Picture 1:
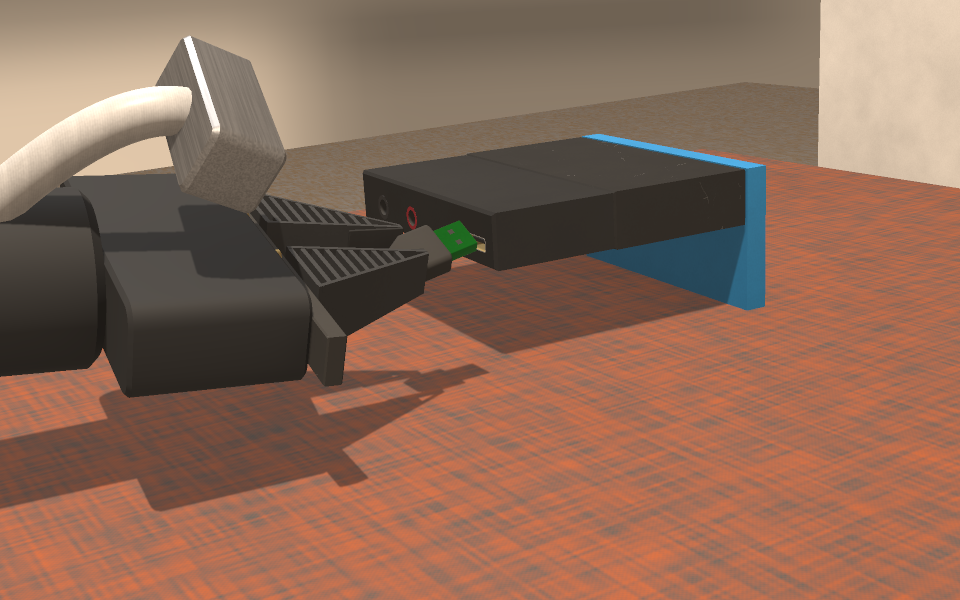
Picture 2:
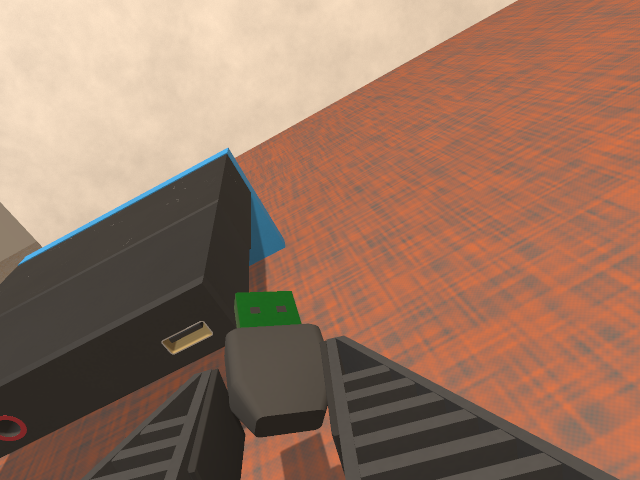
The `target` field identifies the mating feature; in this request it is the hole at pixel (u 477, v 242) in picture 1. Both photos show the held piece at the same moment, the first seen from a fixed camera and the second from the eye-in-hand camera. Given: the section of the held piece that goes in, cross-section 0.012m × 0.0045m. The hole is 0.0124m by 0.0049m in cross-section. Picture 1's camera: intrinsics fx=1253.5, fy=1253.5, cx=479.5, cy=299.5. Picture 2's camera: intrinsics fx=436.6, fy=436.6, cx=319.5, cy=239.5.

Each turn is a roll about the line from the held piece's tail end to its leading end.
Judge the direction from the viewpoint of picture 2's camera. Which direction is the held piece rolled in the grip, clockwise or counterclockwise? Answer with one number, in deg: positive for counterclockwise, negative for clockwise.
-22.6

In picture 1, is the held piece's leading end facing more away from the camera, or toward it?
Away
